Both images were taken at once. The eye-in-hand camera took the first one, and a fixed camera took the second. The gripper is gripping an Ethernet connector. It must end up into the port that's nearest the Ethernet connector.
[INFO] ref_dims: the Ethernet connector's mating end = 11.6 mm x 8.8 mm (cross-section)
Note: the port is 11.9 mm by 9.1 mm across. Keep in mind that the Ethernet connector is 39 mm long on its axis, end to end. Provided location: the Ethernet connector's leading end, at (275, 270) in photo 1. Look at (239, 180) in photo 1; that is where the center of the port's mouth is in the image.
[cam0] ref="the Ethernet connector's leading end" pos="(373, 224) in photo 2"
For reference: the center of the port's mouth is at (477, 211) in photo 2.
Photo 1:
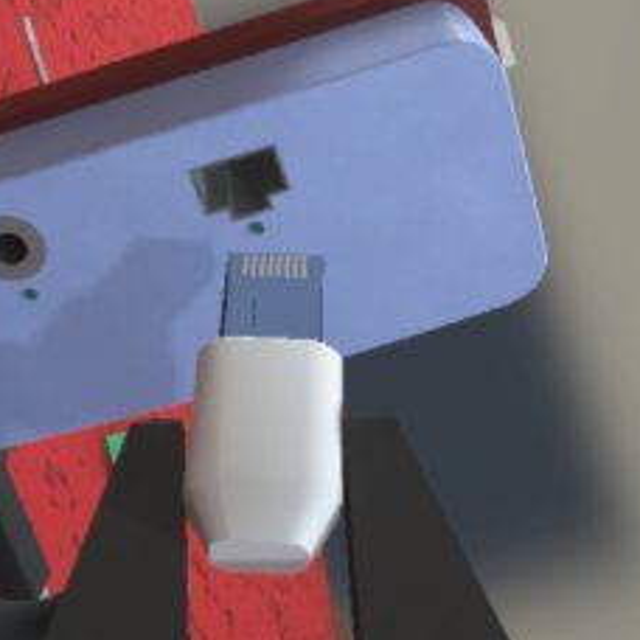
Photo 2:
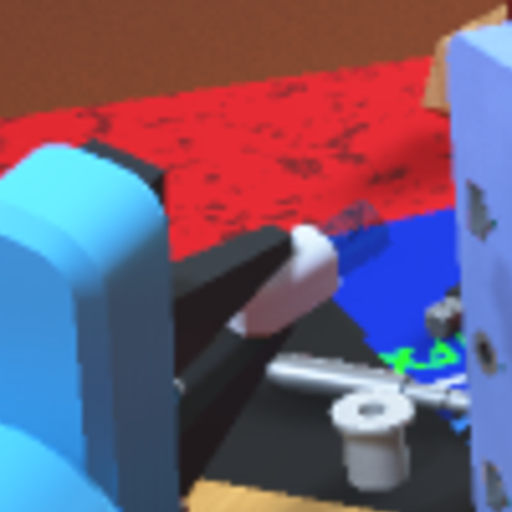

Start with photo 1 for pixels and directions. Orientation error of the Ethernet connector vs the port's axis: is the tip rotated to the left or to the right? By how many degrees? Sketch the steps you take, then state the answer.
Tip at (275, 270)
30 mm back along its center line: (263, 480)
If it were straight, that would be at (301, 431)
The difference has a component of 45.3 px to the left
At about 9.82 px/mm, that's 45.3 / 9.82 = 4.6 mm
Its rear end leans asin(4.6 / 30) = 9° that way, so its tip points to the right
Answer: Right, 9°
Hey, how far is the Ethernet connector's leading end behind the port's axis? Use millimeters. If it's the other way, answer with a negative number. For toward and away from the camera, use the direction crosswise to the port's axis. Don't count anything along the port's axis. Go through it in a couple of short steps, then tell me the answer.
Photo 1: tip at (275, 270), port at (239, 180)
Photo 2: tip at (373, 224), port at (477, 211)
Let g be the gap along the axis, d the offset away from photo 1's camera, and s the offset to the right in photo 1
s ≈ 3.1 mm
In photo 1 it looks 11.5 mm out along the axis: 0.48 g + 0.88 d - 0.02 s = 11.5
In photo 2 it looks 22.4 mm out along the axis: 0.91 g - 0.32 d - 0.25 s = 22.4
Solving: g = 25.2 mm, d = -0.6 mm
Answer: -0.6
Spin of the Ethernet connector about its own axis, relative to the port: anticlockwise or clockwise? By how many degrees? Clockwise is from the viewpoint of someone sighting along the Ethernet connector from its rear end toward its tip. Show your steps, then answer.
Across its tip, its midline runs from (228, 267) to (322, 271)
Matched to the port, that would run from (231, 277) to (321, 262)
So it's rolled about 17° clockwise
Answer: Clockwise, 17°
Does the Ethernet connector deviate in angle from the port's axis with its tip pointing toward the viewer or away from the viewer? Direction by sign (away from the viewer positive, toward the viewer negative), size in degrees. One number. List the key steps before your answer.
If it were straight, the Ethernet connector would be seen about 34° from end-on
It's seen about 49° from end-on
Its rear end leans 49 - 34 = 15° away from the viewer, so its tip points toward the viewer
Answer: -15
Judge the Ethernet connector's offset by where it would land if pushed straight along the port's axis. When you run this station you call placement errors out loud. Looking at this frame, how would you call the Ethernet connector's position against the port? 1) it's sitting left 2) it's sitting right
2
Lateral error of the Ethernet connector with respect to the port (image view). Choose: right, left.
Right
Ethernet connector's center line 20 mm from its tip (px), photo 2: (303, 269)
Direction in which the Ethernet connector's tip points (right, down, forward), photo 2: [0.65, -0.51, 0.57]
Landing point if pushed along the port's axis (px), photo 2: (476, 198)
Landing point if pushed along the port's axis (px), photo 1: (261, 174)
